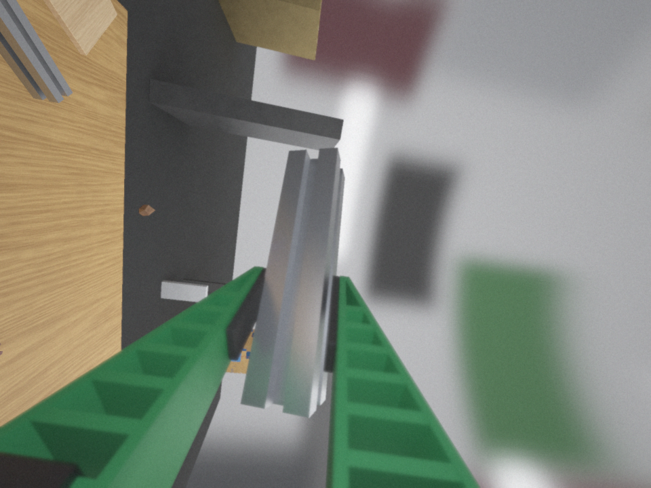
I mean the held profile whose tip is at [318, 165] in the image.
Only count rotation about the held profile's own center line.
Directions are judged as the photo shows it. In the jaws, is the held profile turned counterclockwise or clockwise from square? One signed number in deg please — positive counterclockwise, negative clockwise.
+12
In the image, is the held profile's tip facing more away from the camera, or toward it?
Away
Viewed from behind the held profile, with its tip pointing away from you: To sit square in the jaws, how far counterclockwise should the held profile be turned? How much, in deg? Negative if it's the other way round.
-12
